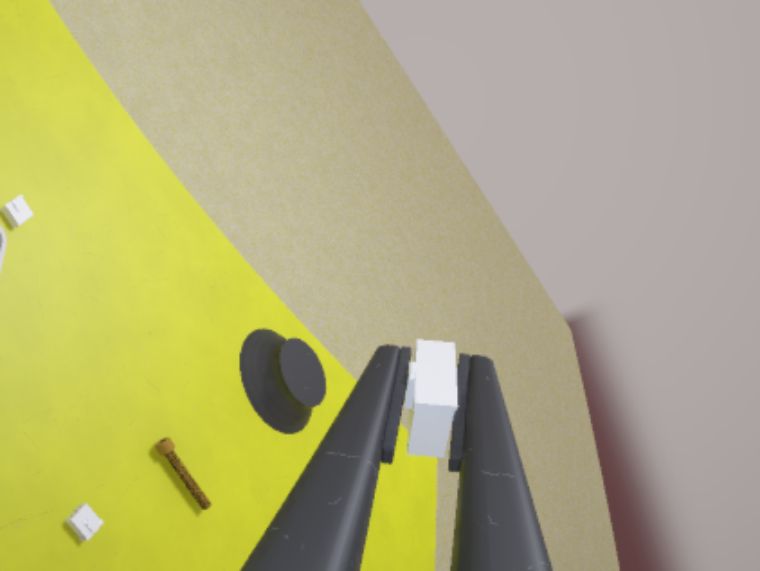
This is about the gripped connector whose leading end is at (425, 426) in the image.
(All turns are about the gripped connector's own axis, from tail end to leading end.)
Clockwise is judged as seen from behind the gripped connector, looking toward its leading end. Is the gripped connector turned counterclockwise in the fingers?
Yes
